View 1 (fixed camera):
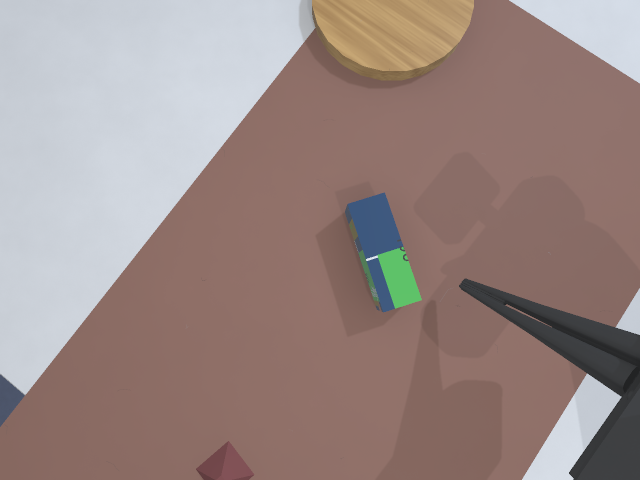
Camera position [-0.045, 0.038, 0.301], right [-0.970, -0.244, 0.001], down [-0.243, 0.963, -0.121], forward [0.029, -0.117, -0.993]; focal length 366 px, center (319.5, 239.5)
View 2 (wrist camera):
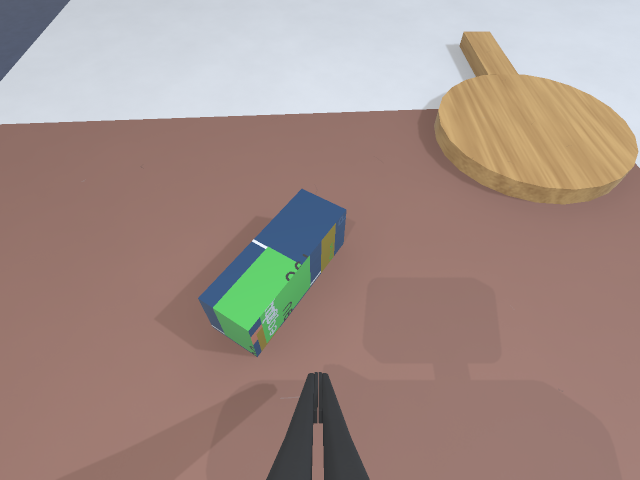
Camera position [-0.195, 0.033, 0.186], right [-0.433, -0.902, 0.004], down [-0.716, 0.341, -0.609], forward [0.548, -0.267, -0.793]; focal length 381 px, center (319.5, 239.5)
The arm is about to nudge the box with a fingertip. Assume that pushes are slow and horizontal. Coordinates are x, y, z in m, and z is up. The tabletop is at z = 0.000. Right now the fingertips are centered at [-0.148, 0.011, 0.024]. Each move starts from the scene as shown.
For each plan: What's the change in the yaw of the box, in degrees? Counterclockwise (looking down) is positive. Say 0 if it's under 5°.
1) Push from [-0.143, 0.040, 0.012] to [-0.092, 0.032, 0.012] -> -17
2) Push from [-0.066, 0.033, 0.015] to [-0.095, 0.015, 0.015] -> 32
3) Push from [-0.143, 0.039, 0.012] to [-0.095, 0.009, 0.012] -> -17
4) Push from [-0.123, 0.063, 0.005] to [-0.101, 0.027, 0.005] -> 0
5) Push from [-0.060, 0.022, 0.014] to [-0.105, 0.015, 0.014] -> 40
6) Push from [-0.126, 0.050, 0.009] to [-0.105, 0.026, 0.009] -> 0
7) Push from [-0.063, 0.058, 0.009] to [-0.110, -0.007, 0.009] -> 57
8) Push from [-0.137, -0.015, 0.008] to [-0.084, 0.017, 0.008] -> -31
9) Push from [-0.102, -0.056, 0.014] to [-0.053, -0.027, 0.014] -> 29
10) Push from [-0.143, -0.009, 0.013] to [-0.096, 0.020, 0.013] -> -20
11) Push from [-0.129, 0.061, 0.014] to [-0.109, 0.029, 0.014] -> 0
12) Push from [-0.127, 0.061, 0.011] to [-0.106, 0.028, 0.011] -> 0
